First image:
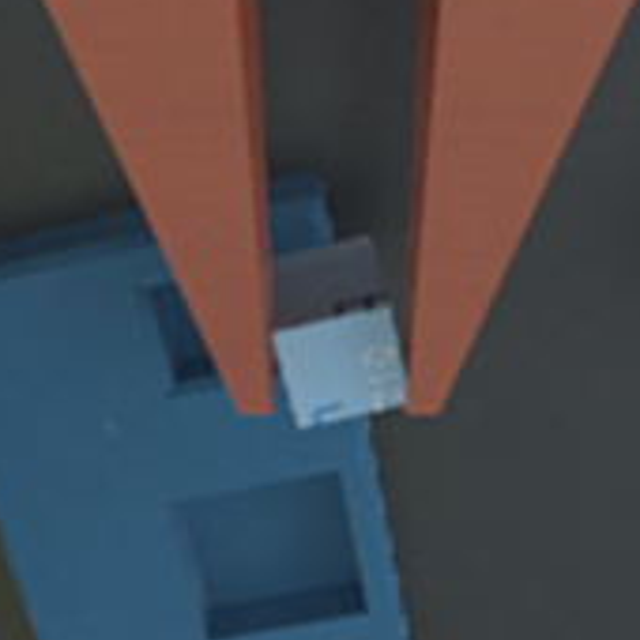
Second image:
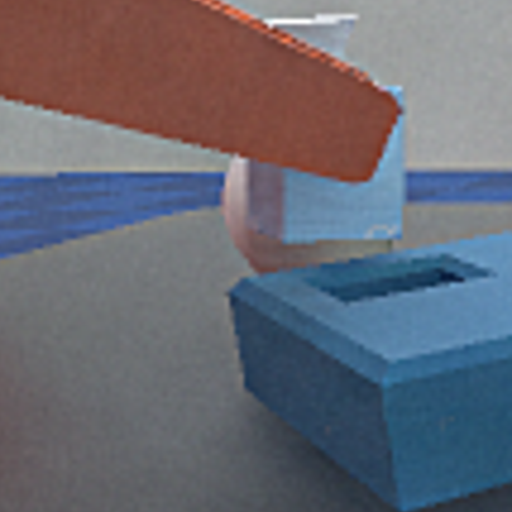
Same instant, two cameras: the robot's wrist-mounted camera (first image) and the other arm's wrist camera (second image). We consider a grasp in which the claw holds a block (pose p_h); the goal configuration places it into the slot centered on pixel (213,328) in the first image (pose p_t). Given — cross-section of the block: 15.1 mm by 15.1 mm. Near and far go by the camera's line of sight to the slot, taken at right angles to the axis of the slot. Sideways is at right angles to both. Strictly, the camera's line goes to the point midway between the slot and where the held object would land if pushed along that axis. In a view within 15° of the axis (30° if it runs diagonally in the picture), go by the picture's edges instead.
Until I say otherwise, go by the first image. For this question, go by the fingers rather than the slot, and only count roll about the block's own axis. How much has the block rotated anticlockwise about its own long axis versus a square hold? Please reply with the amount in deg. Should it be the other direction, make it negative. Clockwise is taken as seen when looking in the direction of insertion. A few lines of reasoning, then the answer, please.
Across its leading end, its midline runs from (275, 305) to (381, 280)
Square in the fingers, that would run from (273, 296) to (382, 290)
So it's rolled about 12° anticlockwise
Answer: 12

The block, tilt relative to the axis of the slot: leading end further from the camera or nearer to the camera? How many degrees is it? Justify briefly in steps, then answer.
Leading end at (328, 293)
20 mm back along its center line: (342, 367)
If it were straight, that would be at (335, 347)
The difference has a component of 21.6 px further from the camera
At about 7.2 px/mm, that's 21.6 / 7.2 = 3.0 mm
Its tail end leans asin(3.0 / 20) = 9° that way, so its leading end points nearer to the camera
Answer: 9° nearer

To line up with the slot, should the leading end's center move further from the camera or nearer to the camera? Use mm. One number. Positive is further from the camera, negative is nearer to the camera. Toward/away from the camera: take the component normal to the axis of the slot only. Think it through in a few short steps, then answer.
The first image: leading end at (328, 293), slot at (213, 328)
The second image: leading end at (324, 234), slot at (398, 276)
Let g be the gap along the axis, d the offset away from the first image's camera, and s the offset to the right in the first image
s ≈ 16.2 mm
In the first image it looks -6.3 mm out along the axis: 0.37 g + 0.92 d - 0.1 s = -6.3
In the second image it looks 6.9 mm out along the axis: 0.98 g + 0.02 d + 0.2 s = 6.9
Solving: g = 3.9 mm, d = -6.6 mm
Answer: 6.6
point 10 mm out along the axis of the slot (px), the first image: (211, 355)
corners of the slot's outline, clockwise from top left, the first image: (146, 290), (256, 267), (279, 366), (172, 388)
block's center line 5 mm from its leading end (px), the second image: (324, 197)
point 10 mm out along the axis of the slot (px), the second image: (387, 200)
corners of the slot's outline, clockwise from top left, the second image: (315, 278), (437, 257), (483, 274), (354, 298)
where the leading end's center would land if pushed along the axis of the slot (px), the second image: (329, 262)
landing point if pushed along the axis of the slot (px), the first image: (326, 283)

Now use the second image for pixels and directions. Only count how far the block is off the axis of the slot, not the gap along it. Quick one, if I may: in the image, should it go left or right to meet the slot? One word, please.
right

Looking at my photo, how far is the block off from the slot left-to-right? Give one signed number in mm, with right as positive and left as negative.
-8.0 mm

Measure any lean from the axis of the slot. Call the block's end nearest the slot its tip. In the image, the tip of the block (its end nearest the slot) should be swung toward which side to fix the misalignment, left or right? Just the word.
right

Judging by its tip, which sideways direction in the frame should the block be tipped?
Right

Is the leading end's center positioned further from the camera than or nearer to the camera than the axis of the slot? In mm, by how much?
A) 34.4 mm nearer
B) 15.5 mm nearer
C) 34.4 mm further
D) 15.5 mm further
D

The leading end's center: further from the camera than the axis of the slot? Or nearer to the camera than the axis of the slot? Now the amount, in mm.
15.5 mm further
